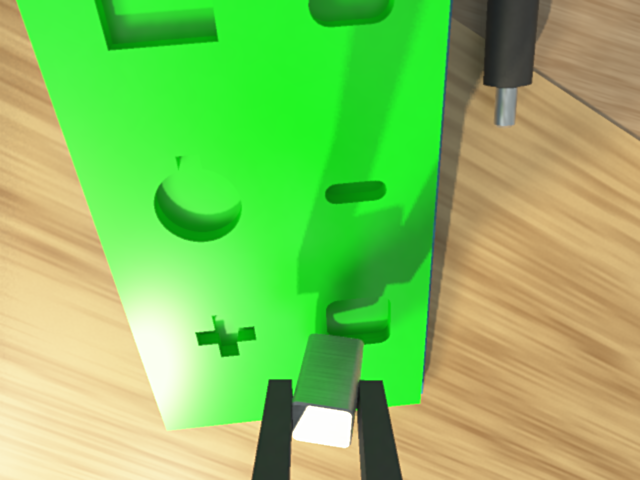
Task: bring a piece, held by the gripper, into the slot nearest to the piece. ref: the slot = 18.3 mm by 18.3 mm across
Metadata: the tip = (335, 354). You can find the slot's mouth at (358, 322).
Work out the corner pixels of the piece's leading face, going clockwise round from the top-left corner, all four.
(310, 332), (362, 339), (359, 374), (310, 367)
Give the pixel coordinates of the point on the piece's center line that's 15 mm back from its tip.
(326, 397)
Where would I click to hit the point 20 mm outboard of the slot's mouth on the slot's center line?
(369, 377)
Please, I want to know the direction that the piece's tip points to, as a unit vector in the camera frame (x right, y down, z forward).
[0.17, -0.58, 0.79]
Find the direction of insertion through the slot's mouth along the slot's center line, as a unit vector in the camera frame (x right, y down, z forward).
[-0.08, -0.58, 0.81]
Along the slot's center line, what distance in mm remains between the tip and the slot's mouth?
6.9 mm
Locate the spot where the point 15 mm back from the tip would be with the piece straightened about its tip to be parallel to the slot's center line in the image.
(341, 397)
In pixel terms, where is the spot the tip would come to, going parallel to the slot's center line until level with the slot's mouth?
(332, 336)
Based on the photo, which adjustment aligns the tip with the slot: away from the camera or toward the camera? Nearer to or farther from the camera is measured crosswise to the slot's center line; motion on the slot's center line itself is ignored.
toward
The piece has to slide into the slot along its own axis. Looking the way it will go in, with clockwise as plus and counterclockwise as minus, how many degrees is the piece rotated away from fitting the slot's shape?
+4.4°
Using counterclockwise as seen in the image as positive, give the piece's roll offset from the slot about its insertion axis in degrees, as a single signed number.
-4.4
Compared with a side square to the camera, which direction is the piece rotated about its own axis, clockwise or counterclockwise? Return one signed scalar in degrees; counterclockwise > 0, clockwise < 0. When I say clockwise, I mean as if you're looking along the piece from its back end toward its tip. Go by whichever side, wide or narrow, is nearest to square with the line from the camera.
5.6
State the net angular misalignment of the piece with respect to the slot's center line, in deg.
14.6°
